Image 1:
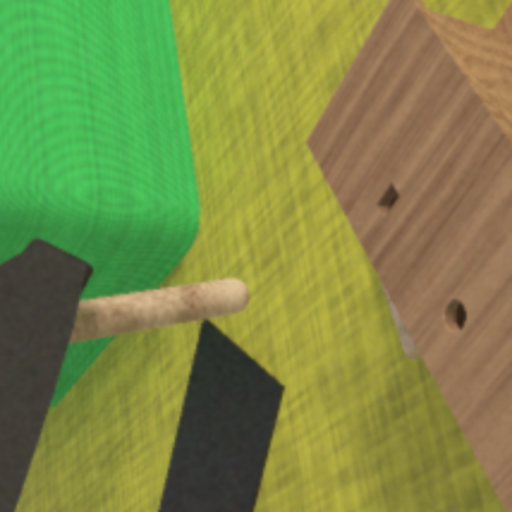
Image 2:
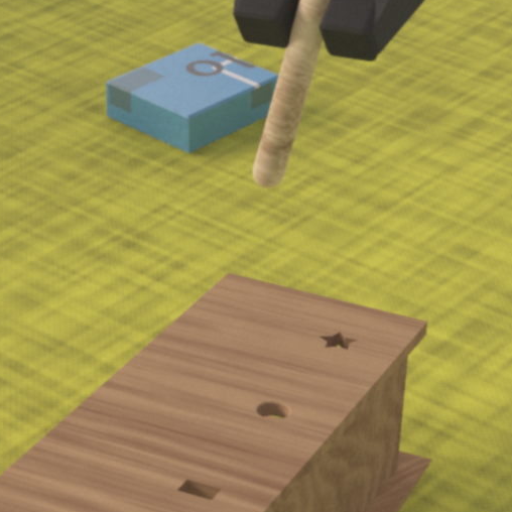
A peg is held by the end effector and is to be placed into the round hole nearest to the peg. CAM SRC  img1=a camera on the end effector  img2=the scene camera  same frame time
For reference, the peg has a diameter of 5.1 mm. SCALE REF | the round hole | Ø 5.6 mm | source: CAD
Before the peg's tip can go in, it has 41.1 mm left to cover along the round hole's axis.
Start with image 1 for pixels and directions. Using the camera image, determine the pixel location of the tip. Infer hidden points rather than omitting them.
[247, 293]

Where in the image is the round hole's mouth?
[454, 316]

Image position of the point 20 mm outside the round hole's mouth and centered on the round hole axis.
[362, 316]

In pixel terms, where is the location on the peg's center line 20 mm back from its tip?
[102, 317]

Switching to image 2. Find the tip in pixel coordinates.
[264, 185]

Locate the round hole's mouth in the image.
[273, 410]

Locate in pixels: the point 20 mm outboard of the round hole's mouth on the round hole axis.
[280, 303]

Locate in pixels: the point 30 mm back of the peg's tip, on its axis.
[313, 12]

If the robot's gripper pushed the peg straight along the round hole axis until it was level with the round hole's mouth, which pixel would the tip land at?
[251, 410]

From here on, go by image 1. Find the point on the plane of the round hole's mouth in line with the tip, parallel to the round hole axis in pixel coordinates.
[459, 296]

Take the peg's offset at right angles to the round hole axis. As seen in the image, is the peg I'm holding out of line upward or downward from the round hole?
upward

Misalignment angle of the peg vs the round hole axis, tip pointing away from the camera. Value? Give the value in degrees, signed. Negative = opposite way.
-7

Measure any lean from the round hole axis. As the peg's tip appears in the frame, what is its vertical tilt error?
Tip tilted up

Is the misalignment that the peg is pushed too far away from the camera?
No

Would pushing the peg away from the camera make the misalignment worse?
No

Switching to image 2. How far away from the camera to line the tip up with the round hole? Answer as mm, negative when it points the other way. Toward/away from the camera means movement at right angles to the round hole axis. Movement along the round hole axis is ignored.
0.5
